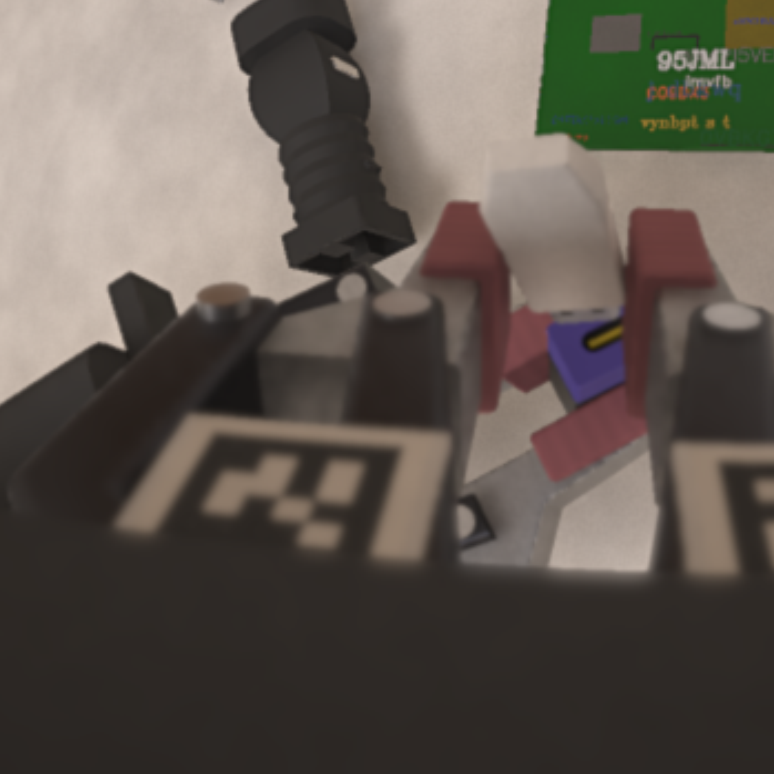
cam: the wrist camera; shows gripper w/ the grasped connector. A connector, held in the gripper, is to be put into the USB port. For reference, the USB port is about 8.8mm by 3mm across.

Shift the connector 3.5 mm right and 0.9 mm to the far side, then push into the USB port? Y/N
No. Swing the connector's rear end 9° right, pivoting on its tip. Roll it 26° counterclockwise, as seen from its rear end. Then make that move, and slide it straight in.
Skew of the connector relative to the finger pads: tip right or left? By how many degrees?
right, 9°
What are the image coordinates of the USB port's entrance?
(613, 331)
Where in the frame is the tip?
(586, 312)
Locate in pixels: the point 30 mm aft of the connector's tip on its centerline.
(543, 194)
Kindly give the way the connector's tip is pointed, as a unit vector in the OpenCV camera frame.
[0.21, 0.41, 0.89]
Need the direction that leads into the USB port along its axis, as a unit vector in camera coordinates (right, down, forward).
[0.07, 0.40, 0.92]
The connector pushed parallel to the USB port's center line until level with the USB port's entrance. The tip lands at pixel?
(584, 335)
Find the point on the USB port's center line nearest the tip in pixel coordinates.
(616, 308)
